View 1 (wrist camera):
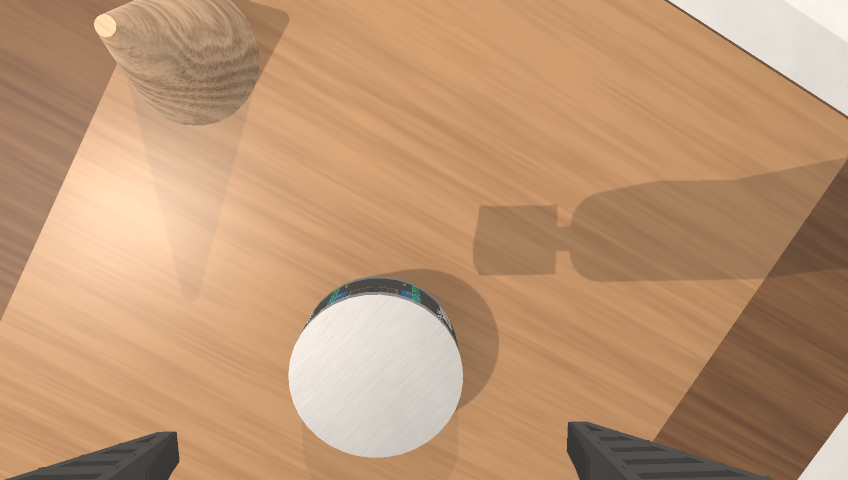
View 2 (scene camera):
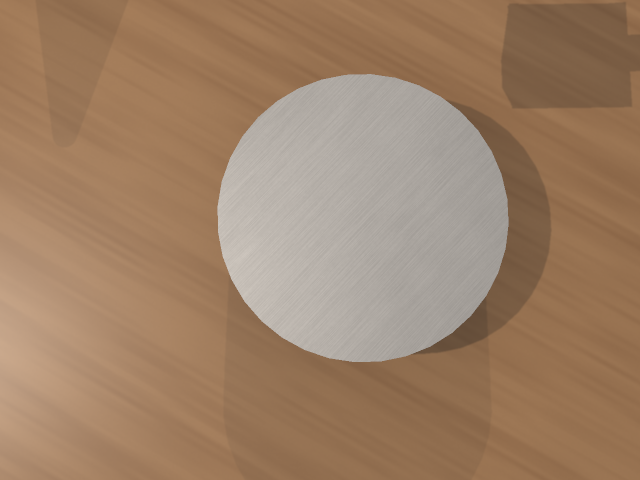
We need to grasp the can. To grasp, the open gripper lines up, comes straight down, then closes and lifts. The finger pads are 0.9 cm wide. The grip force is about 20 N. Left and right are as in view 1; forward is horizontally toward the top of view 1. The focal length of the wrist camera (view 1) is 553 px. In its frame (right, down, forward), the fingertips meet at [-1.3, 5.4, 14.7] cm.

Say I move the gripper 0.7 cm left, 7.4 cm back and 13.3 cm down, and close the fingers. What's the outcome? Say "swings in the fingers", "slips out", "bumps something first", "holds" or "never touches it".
slips out

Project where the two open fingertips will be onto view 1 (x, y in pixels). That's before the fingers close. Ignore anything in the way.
[280, 434] and [476, 429]

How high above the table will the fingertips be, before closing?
2.0 cm

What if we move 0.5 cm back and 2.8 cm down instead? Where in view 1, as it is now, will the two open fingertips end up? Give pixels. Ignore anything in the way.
[215, 412] and [541, 404]

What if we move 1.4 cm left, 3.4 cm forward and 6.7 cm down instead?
[207, 263] and [485, 258]

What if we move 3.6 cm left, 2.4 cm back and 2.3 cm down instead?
[96, 479] and [428, 470]
